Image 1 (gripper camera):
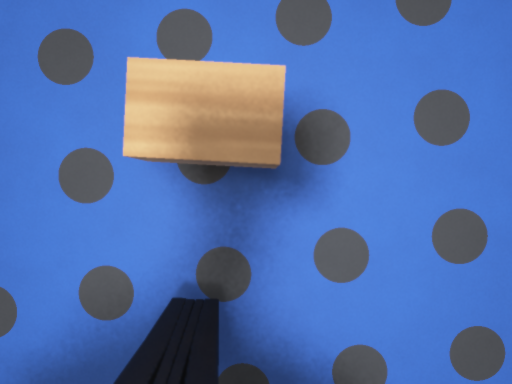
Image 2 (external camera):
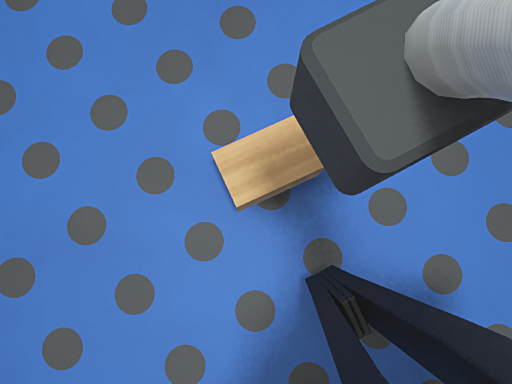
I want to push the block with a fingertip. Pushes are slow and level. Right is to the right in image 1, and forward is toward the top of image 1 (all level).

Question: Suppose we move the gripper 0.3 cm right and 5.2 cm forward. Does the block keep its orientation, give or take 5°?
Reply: Yes.
